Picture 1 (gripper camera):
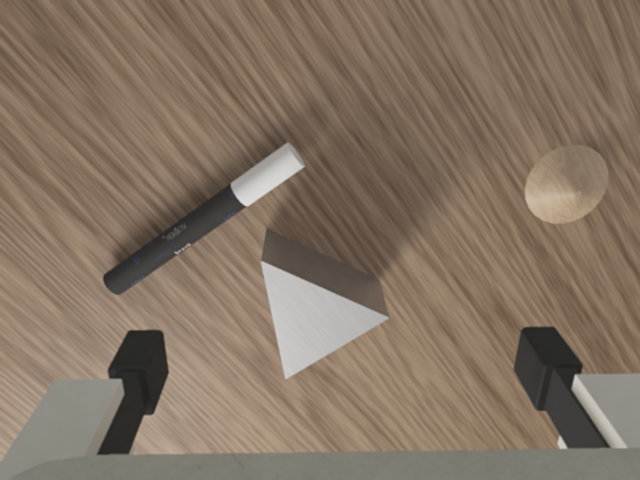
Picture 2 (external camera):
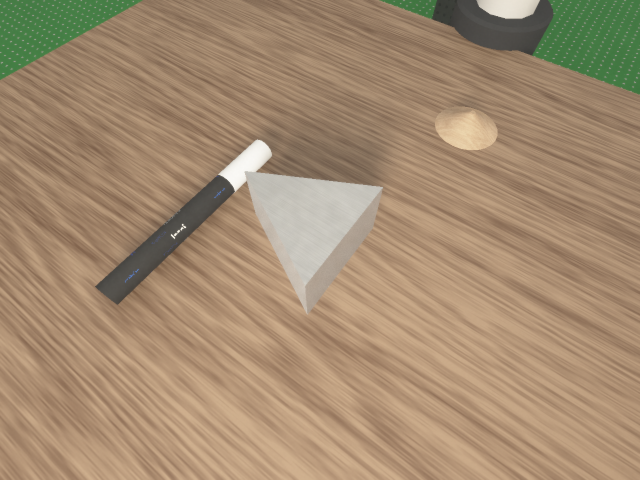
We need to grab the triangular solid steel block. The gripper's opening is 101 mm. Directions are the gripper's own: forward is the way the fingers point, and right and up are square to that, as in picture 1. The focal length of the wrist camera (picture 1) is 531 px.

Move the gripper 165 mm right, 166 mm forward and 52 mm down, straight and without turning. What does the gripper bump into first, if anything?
Nothing

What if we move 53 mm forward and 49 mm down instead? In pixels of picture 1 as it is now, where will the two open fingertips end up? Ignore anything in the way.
(210, 372) and (452, 370)

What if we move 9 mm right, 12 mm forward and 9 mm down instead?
(208, 353) and (527, 351)
